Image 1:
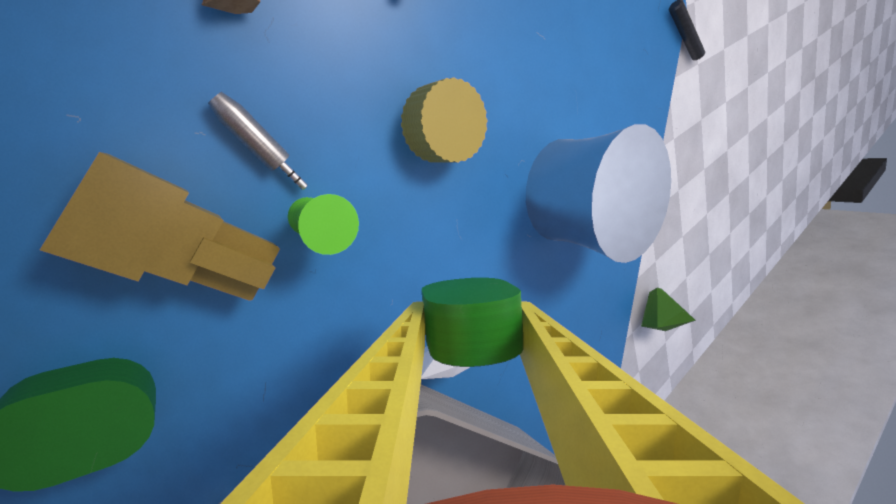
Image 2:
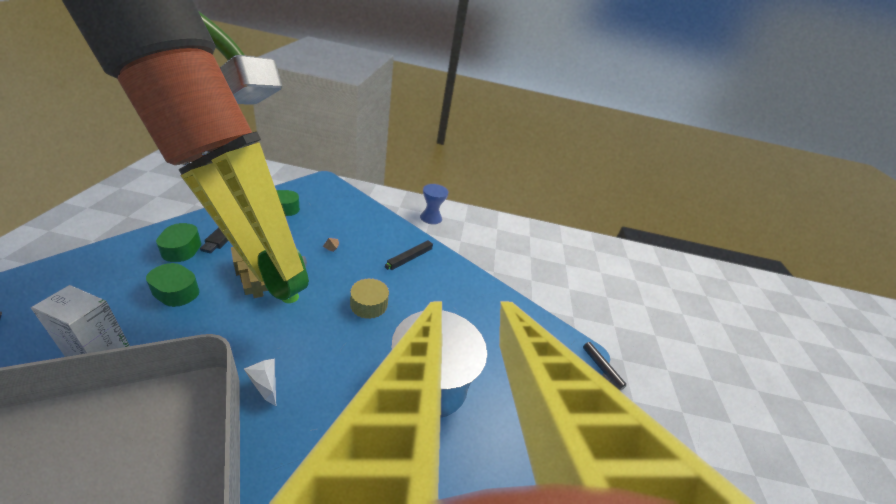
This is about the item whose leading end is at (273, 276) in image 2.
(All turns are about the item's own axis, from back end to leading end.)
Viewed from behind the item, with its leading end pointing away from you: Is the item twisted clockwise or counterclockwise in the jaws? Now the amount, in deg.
Counterclockwise, 8.8°
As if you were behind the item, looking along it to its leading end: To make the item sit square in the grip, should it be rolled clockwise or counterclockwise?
Clockwise
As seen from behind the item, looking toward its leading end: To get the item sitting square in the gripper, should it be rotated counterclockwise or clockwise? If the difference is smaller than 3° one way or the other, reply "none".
Clockwise
